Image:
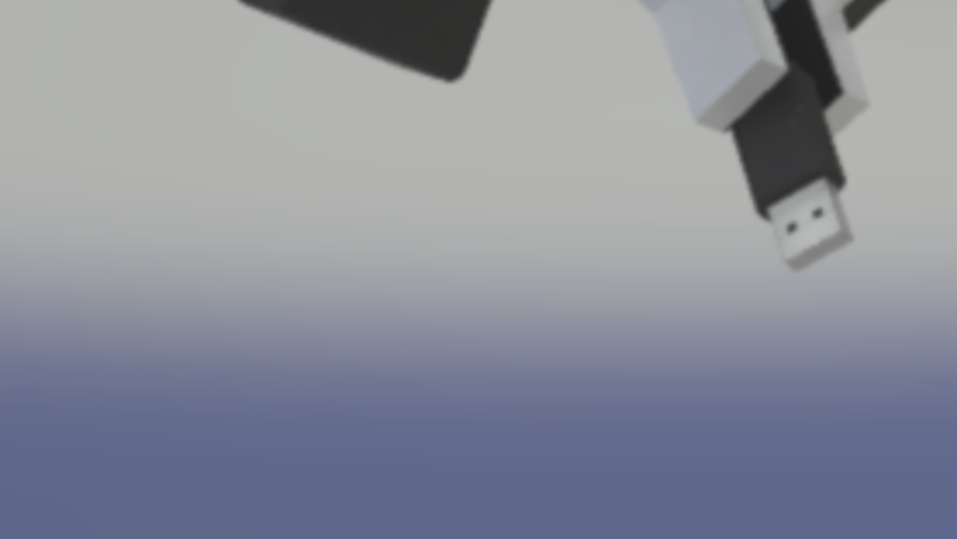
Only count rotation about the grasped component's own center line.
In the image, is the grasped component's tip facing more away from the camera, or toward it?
Toward
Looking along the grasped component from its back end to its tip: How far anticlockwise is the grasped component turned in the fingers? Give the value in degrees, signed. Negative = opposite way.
17
